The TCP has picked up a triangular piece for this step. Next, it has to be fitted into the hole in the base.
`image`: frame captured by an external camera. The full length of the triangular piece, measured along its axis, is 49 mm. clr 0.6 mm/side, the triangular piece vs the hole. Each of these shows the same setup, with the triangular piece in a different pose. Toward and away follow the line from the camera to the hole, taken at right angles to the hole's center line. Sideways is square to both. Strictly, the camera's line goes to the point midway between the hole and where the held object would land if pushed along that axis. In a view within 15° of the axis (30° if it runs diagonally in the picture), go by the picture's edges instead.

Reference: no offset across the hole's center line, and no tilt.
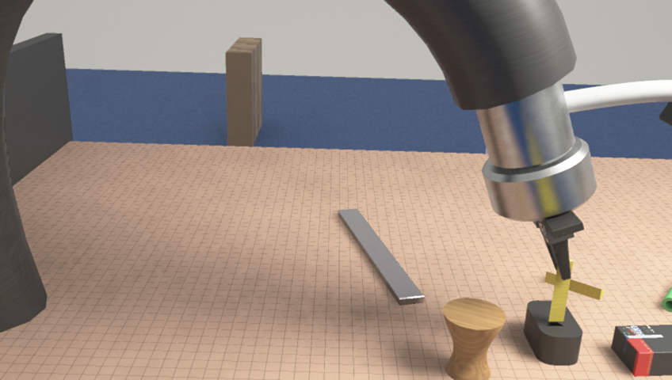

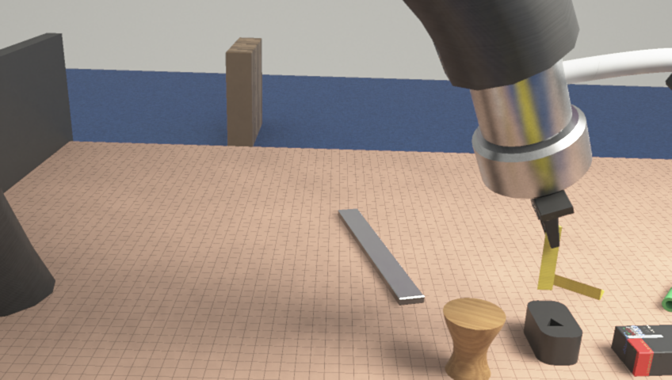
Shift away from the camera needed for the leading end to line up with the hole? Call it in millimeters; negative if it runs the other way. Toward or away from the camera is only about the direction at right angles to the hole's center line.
5.9
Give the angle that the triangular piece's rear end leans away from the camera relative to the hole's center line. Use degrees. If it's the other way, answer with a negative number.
0
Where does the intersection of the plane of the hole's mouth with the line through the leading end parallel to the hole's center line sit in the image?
(538, 324)
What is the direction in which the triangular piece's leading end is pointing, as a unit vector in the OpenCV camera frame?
[-0.03, 0.94, 0.35]

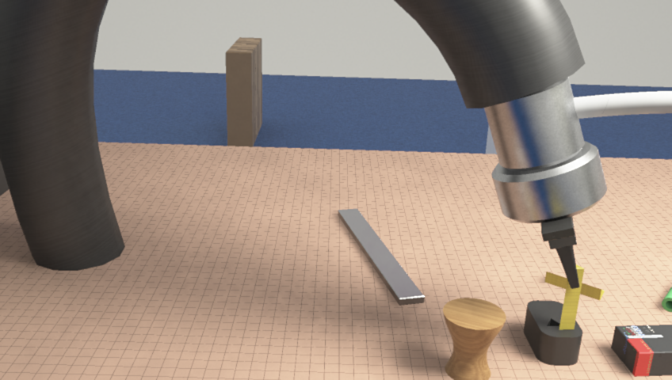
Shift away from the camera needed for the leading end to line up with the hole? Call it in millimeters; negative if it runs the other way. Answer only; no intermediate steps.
3.4
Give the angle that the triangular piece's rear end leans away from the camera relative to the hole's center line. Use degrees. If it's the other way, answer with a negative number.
0
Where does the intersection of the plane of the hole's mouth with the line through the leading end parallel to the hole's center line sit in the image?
(564, 328)
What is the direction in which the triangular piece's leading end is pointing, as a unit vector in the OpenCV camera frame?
[-0.03, 0.94, 0.35]

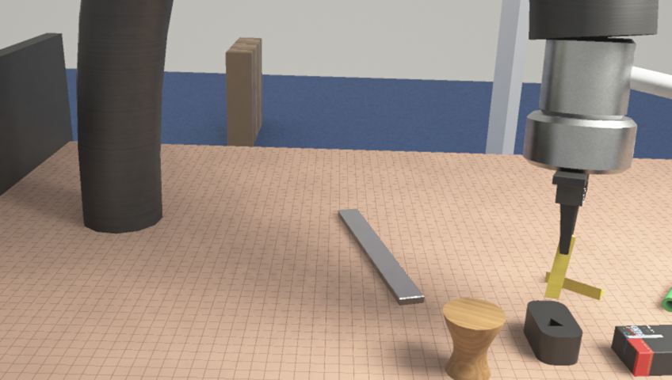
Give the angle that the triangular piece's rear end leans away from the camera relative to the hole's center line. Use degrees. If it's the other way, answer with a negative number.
2
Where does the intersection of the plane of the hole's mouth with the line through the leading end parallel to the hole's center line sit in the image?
(545, 322)
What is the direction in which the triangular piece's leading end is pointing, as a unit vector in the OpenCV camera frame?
[-0.14, 0.93, 0.34]

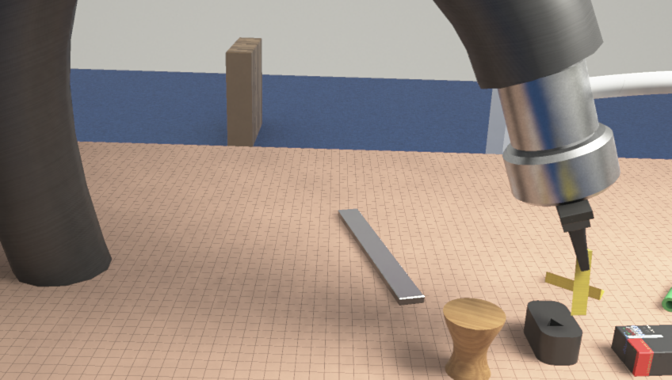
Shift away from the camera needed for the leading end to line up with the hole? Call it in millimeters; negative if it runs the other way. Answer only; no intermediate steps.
5.4
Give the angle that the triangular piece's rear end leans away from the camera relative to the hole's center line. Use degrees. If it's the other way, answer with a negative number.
3
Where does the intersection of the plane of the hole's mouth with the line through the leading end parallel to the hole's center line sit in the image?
(574, 331)
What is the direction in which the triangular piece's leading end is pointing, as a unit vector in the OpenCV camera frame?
[0.01, 0.96, 0.29]

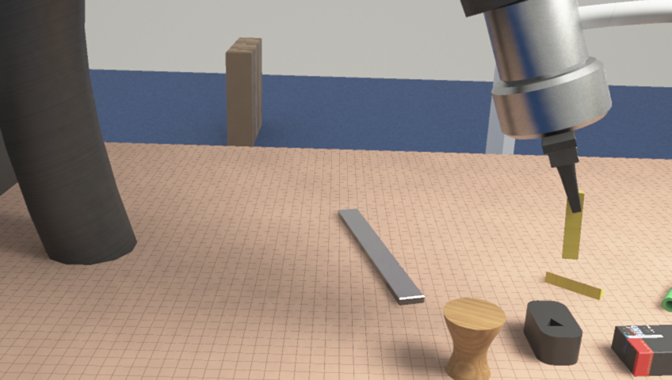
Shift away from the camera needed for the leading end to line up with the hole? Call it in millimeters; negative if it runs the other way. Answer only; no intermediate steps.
6.5
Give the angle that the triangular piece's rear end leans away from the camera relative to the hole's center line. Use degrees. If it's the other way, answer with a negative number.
-2
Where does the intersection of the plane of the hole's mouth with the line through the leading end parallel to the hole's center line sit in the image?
(558, 328)
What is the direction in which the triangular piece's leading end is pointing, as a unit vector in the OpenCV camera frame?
[0.04, 0.94, 0.35]

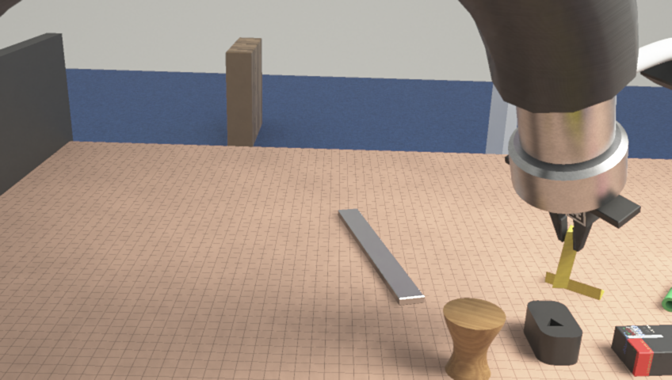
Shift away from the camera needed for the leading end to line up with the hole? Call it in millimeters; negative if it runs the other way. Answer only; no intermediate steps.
-6.6
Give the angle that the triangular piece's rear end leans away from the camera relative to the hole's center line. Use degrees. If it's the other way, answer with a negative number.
-8
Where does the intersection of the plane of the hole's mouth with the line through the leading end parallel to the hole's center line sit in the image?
(552, 318)
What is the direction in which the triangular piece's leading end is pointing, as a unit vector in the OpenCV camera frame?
[-0.06, 0.87, 0.50]

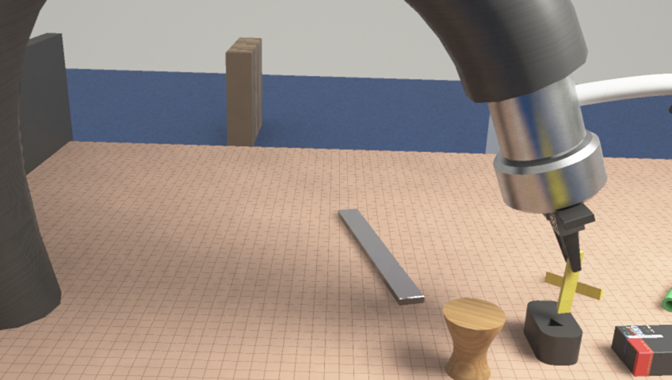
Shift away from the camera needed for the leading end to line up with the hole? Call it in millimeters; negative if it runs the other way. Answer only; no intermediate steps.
-7.9
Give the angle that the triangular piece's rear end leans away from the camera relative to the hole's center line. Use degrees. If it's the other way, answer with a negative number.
2
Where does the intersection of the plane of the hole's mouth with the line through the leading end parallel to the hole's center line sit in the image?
(560, 319)
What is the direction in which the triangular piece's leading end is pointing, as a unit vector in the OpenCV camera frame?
[-0.09, 0.94, 0.33]
